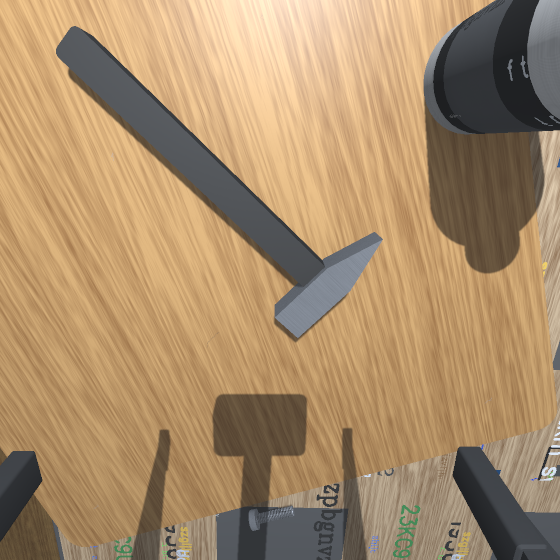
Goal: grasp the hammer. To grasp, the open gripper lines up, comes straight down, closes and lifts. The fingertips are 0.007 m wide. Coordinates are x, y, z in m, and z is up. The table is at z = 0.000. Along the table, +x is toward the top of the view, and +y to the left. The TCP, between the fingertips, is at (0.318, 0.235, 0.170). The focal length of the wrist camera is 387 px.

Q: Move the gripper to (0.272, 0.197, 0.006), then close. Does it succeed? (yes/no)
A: no
